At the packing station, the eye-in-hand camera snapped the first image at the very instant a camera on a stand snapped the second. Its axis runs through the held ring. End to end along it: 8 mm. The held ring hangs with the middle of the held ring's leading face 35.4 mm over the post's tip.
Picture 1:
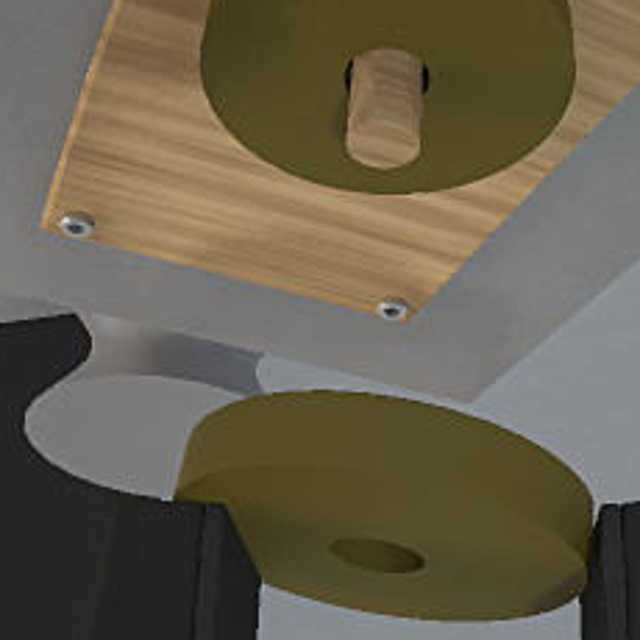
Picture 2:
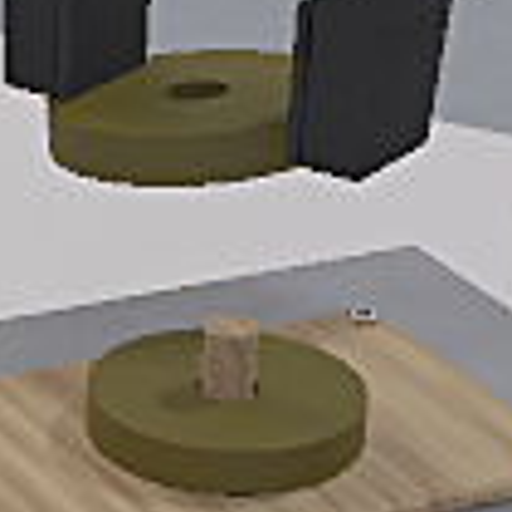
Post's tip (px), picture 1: (383, 144)
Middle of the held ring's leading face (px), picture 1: (389, 489)
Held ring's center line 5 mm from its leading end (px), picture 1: (381, 532)
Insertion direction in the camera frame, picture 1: [0.00, -0.91, 0.41]
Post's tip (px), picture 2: (231, 326)
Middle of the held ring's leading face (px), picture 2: (198, 140)
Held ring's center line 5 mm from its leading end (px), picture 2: (196, 108)
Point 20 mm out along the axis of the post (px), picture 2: (239, 206)
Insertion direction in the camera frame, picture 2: [-0.05, 0.92, 0.38]
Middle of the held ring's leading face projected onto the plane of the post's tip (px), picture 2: (185, 360)
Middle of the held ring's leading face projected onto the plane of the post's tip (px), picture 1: (398, 224)

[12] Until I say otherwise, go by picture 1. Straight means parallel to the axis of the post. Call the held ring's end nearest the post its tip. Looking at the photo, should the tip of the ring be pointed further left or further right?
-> It should be pointed further left.

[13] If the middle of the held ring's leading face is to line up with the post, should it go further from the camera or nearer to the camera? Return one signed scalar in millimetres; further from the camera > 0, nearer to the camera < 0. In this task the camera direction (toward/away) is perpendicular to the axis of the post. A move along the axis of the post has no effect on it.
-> -15

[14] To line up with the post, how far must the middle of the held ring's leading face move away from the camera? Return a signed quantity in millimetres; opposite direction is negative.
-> -15

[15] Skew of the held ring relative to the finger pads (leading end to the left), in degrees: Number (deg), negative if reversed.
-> -8

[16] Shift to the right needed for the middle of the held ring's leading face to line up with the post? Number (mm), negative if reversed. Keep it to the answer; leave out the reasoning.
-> -2

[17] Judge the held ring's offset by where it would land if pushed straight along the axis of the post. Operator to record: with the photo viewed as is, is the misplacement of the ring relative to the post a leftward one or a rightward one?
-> Rightward

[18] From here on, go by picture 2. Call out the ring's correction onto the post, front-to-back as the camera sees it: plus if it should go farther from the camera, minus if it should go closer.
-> +13 mm

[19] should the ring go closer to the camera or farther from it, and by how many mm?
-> farther from the camera, 13 mm

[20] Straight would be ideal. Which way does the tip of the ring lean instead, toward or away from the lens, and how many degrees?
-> Toward the lens, 4°

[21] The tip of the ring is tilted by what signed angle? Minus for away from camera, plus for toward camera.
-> +4°
